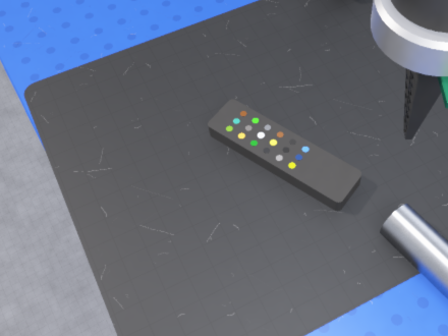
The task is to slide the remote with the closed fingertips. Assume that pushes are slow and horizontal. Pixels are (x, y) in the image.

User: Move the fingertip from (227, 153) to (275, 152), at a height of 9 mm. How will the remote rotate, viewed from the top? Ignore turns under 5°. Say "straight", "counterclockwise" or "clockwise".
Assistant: clockwise
